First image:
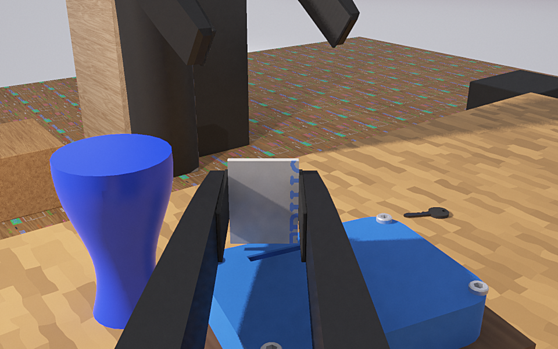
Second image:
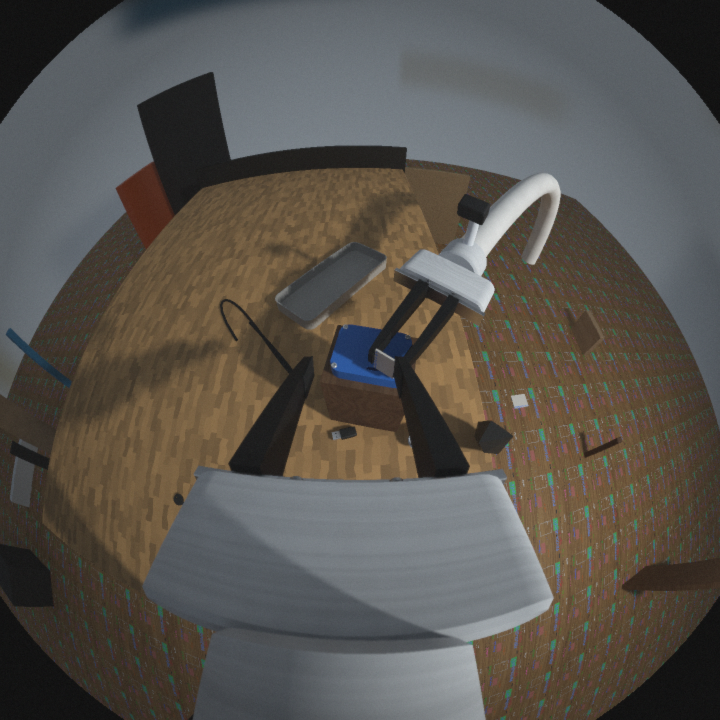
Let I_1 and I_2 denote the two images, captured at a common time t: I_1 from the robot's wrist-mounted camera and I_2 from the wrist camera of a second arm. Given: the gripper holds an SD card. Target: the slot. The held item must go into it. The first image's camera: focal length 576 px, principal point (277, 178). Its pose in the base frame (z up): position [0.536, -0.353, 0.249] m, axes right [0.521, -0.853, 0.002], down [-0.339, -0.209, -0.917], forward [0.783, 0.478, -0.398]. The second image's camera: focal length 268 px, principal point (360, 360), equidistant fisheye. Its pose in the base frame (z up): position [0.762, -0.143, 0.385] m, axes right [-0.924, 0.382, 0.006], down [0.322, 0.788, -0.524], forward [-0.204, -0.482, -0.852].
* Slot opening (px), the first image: (282, 251)
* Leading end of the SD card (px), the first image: (264, 242)
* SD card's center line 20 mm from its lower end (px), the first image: (263, 191)
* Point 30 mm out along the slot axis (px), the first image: (282, 174)
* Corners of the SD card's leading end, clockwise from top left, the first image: (230, 241), (297, 241), (297, 244), (230, 243)
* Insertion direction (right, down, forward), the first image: [0.00, 0.92, 0.40]
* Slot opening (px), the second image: (378, 369)
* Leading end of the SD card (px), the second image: (383, 372)
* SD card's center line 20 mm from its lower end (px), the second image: (385, 362)
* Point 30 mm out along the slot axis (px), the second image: (380, 354)
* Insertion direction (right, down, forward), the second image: [-0.01, 0.52, 0.85]
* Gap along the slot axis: 3.0 mm
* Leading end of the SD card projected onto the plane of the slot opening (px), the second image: (383, 373)
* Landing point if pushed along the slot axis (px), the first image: (264, 249)

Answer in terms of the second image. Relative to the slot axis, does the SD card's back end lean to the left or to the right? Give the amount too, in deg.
0°

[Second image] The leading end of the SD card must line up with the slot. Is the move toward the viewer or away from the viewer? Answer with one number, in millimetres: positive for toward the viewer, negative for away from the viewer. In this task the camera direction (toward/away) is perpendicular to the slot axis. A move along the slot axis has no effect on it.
-3.6

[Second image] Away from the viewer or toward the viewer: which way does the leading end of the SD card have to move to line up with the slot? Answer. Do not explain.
Away

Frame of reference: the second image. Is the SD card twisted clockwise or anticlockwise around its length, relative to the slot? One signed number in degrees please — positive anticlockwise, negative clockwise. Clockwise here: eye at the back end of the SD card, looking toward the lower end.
-25

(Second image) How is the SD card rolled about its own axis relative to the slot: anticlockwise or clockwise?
Clockwise

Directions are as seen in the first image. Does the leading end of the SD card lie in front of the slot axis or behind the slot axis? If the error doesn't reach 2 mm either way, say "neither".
neither
